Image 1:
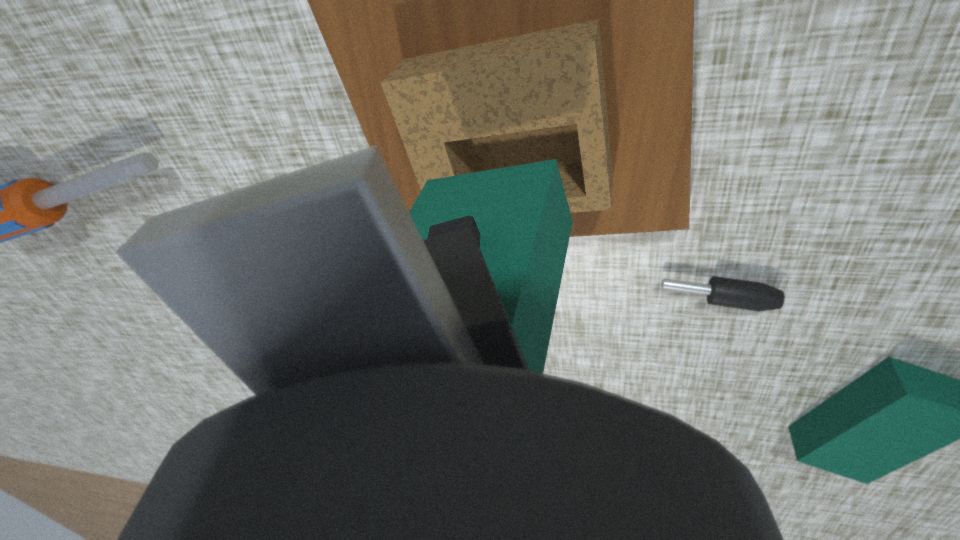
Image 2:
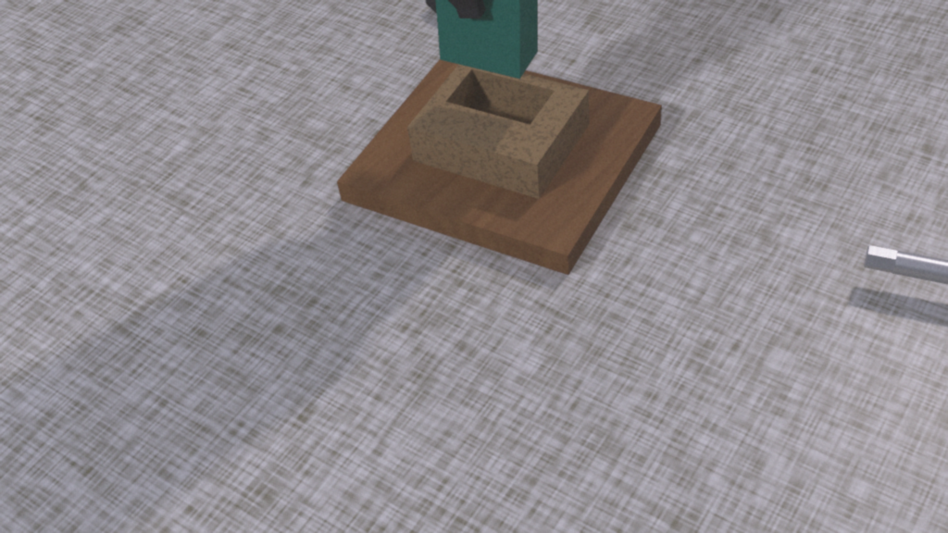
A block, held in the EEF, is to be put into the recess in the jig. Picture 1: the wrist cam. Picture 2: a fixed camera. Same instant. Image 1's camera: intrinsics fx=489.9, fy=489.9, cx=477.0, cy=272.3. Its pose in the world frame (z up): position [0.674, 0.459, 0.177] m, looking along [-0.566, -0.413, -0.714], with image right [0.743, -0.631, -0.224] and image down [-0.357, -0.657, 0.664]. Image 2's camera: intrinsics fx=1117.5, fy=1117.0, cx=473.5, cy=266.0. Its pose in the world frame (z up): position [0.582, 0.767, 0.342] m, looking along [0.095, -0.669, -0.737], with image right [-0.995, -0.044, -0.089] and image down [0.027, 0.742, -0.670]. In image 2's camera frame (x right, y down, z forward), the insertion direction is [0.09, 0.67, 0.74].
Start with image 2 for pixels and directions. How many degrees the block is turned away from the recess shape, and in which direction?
4° counterclockwise
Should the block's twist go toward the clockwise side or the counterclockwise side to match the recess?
clockwise
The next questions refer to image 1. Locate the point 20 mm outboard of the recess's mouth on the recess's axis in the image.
(502, 208)
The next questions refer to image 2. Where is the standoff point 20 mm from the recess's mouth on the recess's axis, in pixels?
(496, 56)
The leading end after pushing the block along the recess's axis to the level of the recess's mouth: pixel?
(493, 102)
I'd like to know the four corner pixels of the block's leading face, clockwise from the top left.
(459, 36), (535, 53), (519, 79), (441, 60)
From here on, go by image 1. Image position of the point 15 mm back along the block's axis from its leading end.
(485, 237)
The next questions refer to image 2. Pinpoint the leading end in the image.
(488, 57)
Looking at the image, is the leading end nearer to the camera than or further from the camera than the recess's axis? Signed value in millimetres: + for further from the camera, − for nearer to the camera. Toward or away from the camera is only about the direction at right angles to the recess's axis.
-3.5
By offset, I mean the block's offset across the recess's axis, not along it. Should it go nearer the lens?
No
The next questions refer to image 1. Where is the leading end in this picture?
(499, 199)
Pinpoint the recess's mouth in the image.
(515, 169)
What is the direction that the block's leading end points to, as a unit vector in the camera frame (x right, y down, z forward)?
[0.25, -0.69, 0.68]
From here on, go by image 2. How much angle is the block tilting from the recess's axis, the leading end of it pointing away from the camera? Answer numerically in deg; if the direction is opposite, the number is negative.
-1
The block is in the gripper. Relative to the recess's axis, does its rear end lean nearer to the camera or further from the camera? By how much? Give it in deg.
Further, 1°
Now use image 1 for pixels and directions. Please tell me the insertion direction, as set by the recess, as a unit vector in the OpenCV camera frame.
[0.22, -0.66, 0.71]
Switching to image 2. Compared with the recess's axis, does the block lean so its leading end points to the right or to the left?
Left
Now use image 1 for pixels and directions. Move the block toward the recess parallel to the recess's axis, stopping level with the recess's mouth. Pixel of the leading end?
(514, 155)
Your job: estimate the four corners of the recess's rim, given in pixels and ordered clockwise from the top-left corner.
(443, 142), (576, 123), (586, 196), (464, 207)
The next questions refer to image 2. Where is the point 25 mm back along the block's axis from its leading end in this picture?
(487, 1)
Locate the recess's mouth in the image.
(500, 96)
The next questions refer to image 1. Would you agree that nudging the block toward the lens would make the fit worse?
Yes
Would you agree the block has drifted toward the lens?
Yes
